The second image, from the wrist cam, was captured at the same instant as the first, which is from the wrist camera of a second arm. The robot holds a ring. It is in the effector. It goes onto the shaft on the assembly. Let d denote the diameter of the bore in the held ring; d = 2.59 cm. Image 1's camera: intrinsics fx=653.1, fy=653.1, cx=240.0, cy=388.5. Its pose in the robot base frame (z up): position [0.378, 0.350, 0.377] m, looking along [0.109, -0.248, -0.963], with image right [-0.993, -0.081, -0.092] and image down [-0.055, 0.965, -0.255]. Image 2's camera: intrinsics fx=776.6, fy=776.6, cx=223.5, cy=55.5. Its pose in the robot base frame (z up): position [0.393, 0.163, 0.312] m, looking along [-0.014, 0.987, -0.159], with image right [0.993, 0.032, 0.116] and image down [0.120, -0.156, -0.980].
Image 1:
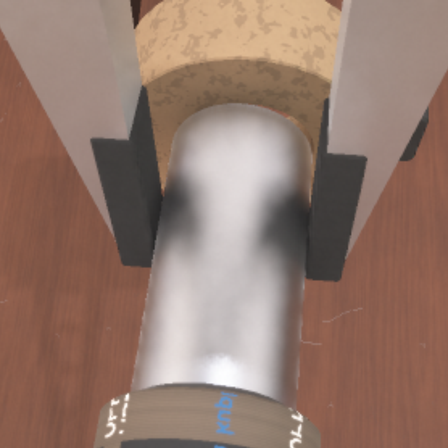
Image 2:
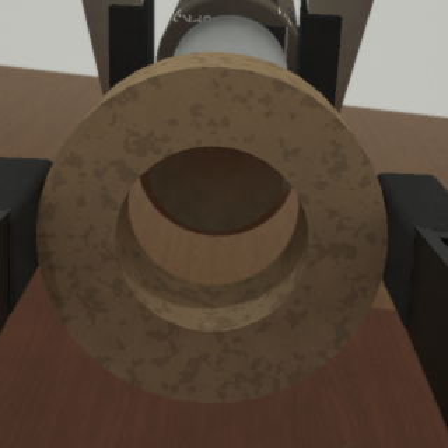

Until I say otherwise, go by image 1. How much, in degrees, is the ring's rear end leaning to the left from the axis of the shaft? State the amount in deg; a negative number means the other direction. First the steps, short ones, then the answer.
Leading end at (244, 149)
10 mm back along its center line: (247, 102)
If it were straight, that would be at (249, 108)
The difference has a component of 2.8 px to the left
At about 5.22 px/mm, that's 2.8 / 5.22 = 0.5 mm
Its rear end leans asin(0.5 / 10) = 3° that way, so its leading end points to the right
Answer: 3
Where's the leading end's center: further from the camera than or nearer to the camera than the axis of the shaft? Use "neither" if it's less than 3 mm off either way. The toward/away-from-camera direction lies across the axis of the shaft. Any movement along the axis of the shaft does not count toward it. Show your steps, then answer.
Image 1: leading end at (244, 149), shaft at (242, 149)
Image 2: leading end at (213, 204), shaft at (215, 170)
Let g be the gap along the axis, d the offset away from image 1's camera, and s the offset to the right in image 1
s ≈ 0.3 mm
In image 1 it looks 0.1 mm out along the axis: 0.74 g - 0.67 d = 0.1
In image 2 it looks 5.1 mm out along the axis: 0.42 g + 0.89 d + 0.16 s = 5.1
Solving: g = 3.7 mm, d = 3.9 mm
Answer: Further
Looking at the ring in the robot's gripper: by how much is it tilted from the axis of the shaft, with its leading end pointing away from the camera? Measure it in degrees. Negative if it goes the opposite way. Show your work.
Leading end at (244, 149)
10 mm back along its center line: (247, 102)
If it were straight, that would be at (249, 108)
The difference has a component of 5.7 px nearer to the camera
At about 4.03 px/mm, that's 5.7 / 4.03 = 1.4 mm
Its rear end leans asin(1.4 / 10) = 8° that way, so its leading end points further from the camera
Answer: 8
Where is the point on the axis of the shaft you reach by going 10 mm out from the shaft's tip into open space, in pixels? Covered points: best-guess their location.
(247, 107)
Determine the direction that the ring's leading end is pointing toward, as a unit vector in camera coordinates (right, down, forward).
[-0.05, 0.97, -0.24]
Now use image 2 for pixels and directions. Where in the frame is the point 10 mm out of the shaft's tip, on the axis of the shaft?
(211, 200)
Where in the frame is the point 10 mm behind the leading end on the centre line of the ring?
(212, 228)
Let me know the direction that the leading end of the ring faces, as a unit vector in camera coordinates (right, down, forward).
[0.00, -0.14, 0.99]
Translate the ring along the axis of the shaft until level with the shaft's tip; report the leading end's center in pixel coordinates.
(214, 193)
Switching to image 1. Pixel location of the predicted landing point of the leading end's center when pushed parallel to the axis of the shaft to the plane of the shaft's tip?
(242, 164)
